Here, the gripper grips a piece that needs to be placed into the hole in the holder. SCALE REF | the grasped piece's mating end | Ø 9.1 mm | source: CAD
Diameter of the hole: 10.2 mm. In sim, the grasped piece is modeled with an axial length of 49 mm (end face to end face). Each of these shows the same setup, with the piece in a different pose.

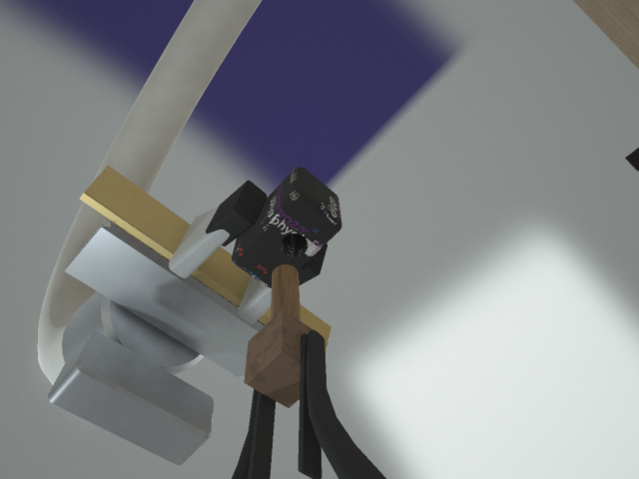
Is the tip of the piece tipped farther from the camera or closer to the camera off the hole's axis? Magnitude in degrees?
1.8° farther
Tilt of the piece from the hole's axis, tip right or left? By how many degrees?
2.4° left
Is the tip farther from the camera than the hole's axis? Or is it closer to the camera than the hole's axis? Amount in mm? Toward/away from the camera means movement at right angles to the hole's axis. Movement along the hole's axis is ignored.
3.3 mm farther
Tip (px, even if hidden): [285, 273]

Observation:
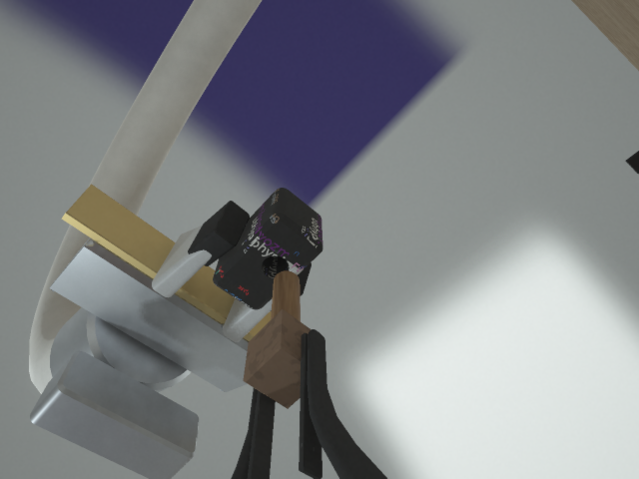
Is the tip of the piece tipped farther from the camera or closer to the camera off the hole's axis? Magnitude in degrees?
5.6° farther
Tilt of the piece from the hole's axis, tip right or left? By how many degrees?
1.3° left
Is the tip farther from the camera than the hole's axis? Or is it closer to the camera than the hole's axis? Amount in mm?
1.1 mm closer
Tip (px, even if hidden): [286, 280]
